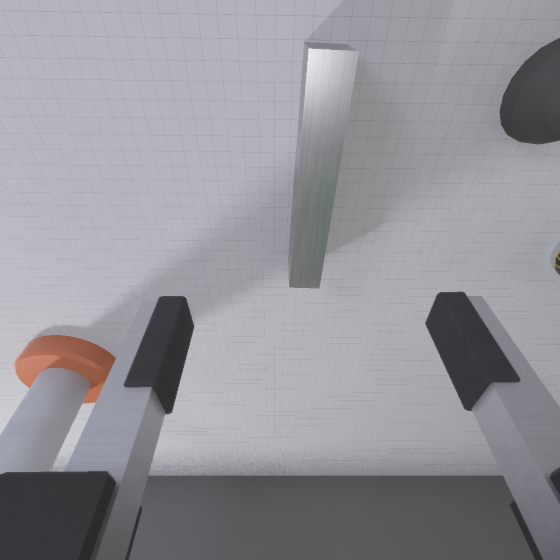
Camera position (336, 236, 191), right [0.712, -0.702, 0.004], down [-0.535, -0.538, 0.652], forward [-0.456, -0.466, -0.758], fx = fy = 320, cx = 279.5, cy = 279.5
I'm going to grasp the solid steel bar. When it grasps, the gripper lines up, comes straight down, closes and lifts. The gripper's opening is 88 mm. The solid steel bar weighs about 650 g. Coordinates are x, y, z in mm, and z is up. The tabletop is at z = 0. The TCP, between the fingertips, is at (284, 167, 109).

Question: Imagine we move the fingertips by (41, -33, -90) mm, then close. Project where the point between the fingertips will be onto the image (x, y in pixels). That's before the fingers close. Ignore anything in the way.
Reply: (390, 190)

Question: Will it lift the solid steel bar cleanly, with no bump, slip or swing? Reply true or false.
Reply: false

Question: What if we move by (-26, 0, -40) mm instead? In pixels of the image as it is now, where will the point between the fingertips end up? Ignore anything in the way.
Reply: (264, 278)

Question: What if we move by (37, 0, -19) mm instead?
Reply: (383, 221)

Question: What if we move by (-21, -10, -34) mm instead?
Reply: (286, 292)

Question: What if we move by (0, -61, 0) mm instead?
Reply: (398, 376)
